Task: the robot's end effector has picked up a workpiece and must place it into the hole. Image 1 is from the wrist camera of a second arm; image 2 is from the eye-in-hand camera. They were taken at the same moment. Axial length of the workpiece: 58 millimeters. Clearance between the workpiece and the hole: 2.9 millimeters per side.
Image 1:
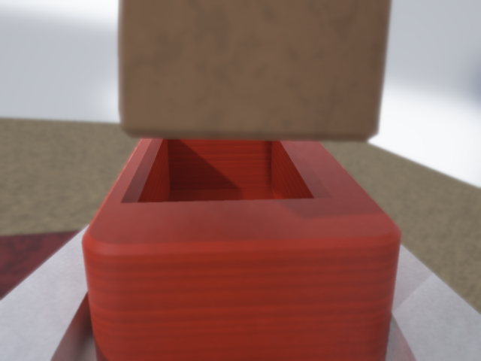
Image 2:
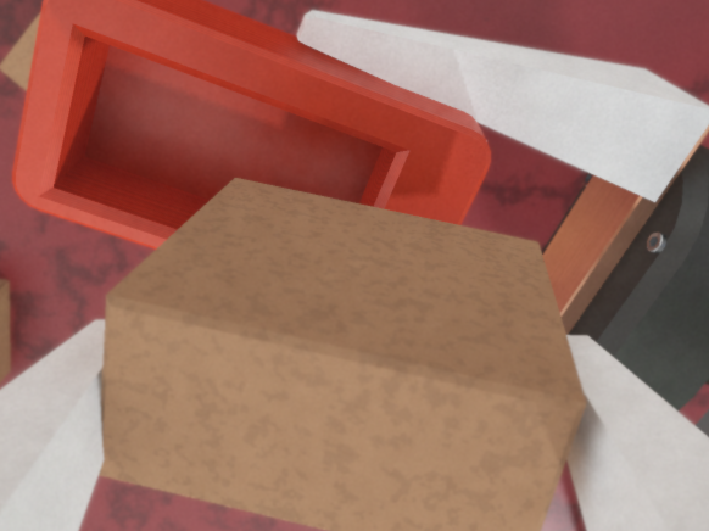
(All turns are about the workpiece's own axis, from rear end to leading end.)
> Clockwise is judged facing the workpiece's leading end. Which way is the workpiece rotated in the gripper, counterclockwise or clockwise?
counterclockwise
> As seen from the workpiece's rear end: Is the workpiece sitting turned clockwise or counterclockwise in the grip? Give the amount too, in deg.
clockwise, 8°
